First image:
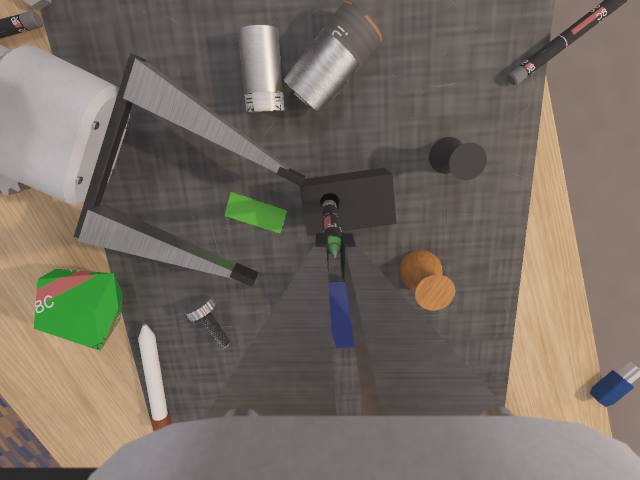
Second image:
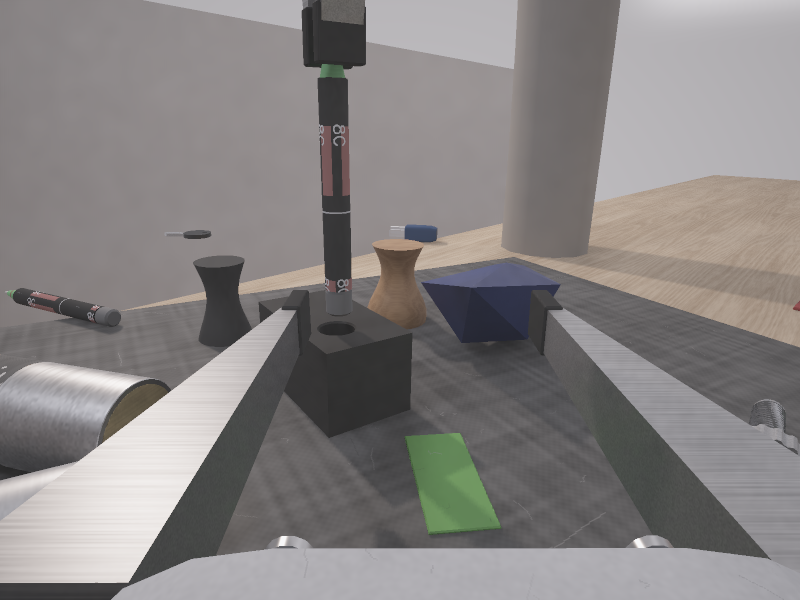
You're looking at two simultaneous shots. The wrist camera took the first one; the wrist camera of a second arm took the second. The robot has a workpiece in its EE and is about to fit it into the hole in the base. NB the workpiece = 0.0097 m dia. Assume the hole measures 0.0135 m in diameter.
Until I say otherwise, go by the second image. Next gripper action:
It's lined up and straight, so guide it straight in.
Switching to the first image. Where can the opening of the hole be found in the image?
(329, 203)
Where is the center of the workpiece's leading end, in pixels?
(329, 206)
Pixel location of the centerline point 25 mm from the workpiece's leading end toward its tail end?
(330, 215)
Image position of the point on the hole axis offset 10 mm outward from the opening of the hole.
(329, 206)
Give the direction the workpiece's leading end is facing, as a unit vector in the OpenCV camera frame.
[0.00, -0.31, 0.95]
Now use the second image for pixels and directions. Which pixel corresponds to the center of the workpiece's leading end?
(339, 312)
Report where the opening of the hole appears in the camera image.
(336, 328)
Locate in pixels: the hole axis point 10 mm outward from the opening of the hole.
(336, 302)
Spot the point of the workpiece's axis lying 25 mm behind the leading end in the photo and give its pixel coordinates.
(337, 247)
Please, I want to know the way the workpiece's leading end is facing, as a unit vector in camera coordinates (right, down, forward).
[-0.01, 0.95, 0.32]
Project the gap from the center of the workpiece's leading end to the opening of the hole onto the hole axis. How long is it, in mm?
6.1 mm
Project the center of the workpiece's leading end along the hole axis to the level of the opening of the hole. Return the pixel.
(339, 328)
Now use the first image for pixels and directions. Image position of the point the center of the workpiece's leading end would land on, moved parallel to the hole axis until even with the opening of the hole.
(328, 204)
